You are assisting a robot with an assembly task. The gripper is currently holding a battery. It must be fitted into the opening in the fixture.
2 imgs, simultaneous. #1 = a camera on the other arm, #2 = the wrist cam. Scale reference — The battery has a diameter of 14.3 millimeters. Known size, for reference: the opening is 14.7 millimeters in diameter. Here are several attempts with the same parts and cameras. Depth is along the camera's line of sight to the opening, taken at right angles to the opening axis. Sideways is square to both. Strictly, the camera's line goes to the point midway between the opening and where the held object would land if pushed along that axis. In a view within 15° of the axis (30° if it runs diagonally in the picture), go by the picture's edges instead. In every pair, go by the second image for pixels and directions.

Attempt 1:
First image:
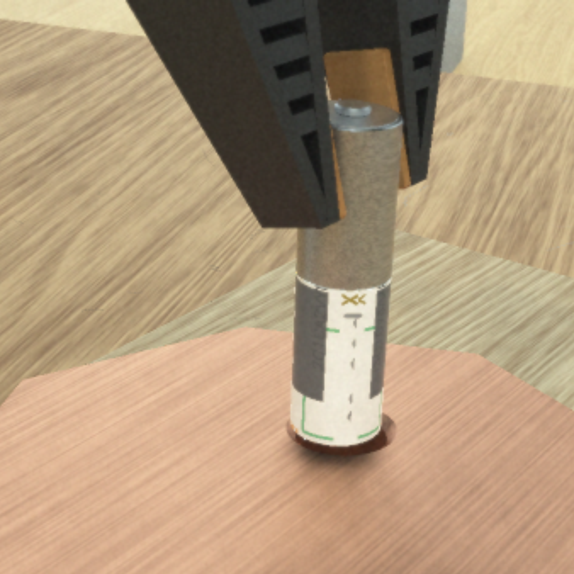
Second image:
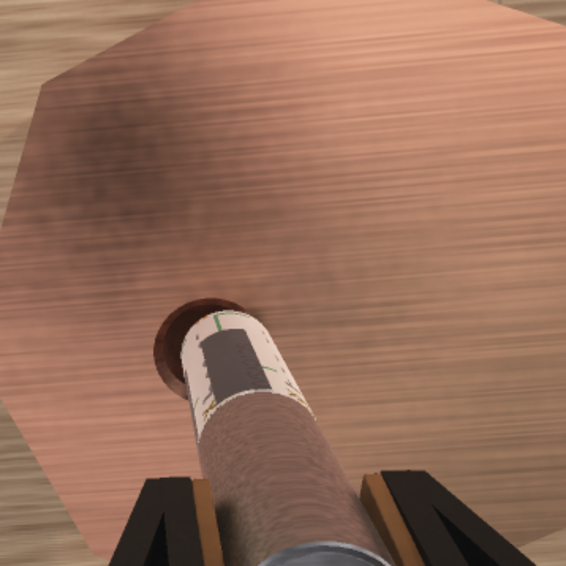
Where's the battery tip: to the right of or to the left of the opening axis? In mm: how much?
2 mm right

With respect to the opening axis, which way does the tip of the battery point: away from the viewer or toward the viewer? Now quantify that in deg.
1° away
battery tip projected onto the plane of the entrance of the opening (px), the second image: (225, 349)
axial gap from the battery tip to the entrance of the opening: 2 mm

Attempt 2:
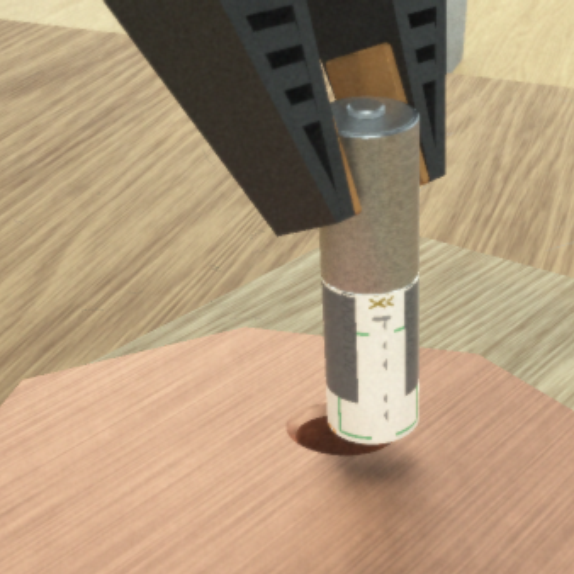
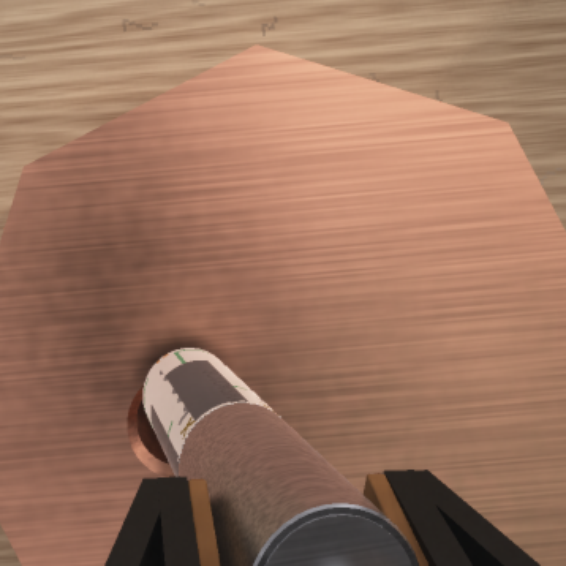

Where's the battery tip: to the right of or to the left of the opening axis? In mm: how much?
2 mm right

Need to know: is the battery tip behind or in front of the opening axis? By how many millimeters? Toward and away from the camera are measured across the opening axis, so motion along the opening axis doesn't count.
6 mm in front

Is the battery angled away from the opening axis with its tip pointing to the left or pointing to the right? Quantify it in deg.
7° left
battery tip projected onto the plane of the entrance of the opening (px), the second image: (185, 385)
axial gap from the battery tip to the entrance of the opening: 4 mm

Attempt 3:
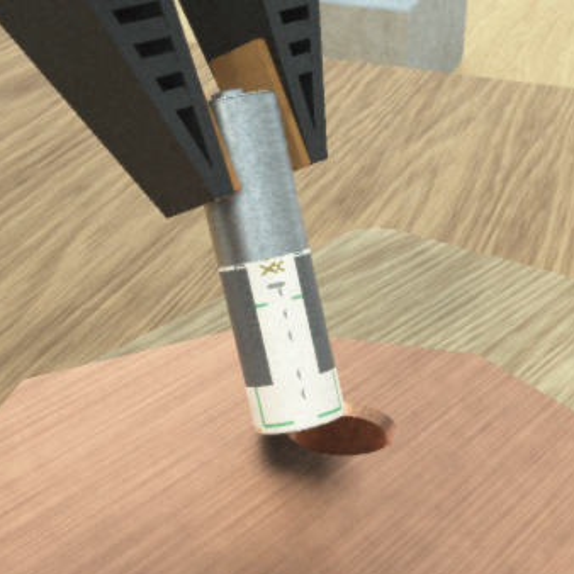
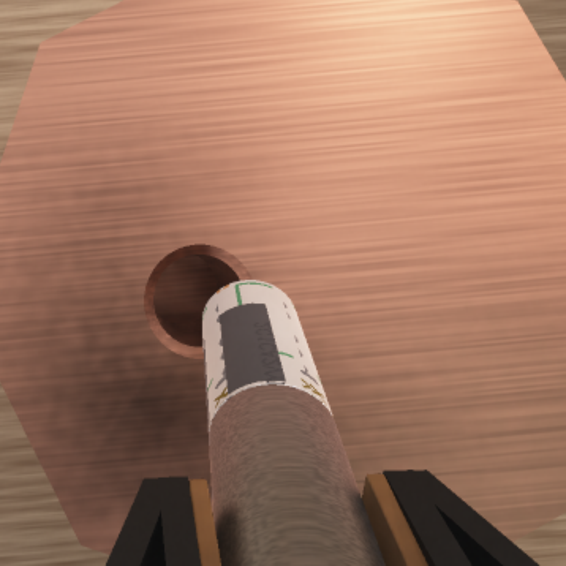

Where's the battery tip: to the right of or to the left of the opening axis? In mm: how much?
7 mm right

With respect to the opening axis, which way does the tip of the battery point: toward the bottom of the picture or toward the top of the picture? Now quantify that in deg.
23° up

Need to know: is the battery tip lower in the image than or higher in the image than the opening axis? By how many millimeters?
3 mm lower

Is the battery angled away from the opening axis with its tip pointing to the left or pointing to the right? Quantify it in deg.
5° right
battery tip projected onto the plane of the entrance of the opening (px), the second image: (245, 319)
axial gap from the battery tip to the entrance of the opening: 3 mm

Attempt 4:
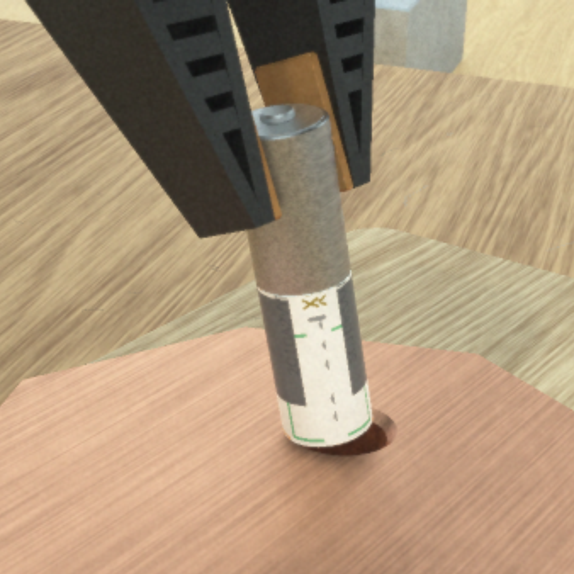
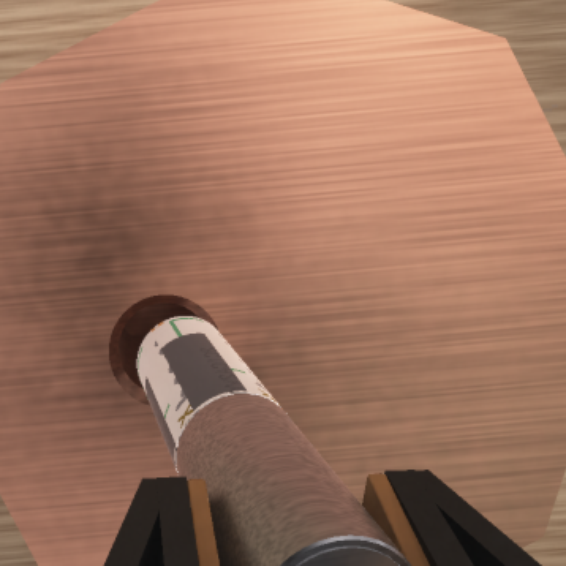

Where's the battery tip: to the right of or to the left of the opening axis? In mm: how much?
2 mm right

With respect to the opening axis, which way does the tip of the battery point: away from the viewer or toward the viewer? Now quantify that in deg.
9° toward

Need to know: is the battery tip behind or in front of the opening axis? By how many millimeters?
2 mm behind

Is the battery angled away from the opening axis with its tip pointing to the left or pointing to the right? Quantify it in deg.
6° left
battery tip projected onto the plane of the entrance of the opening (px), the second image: (181, 357)
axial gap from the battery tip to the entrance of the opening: 1 mm

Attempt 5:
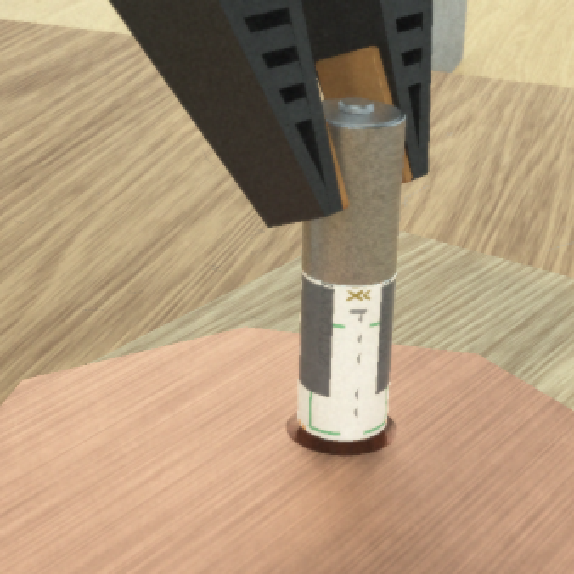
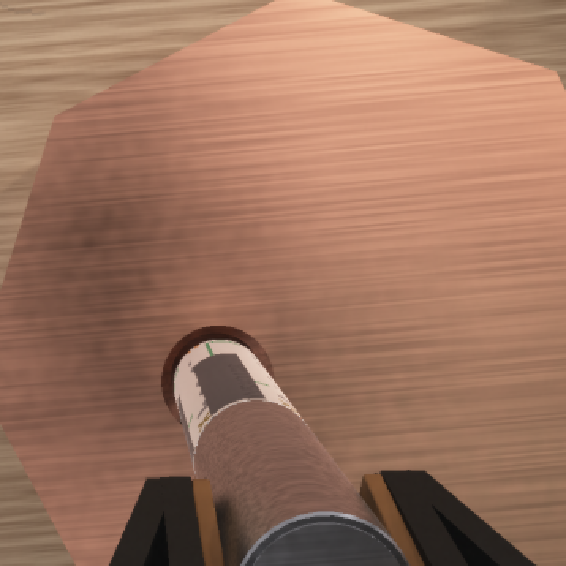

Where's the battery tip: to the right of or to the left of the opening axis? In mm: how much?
0 mm

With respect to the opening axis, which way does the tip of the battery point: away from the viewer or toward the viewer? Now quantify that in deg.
0°

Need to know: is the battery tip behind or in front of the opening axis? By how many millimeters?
0 mm

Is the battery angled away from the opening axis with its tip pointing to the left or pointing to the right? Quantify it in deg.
0°
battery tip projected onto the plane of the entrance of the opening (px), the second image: (217, 381)
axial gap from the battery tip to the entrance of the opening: 1 mm
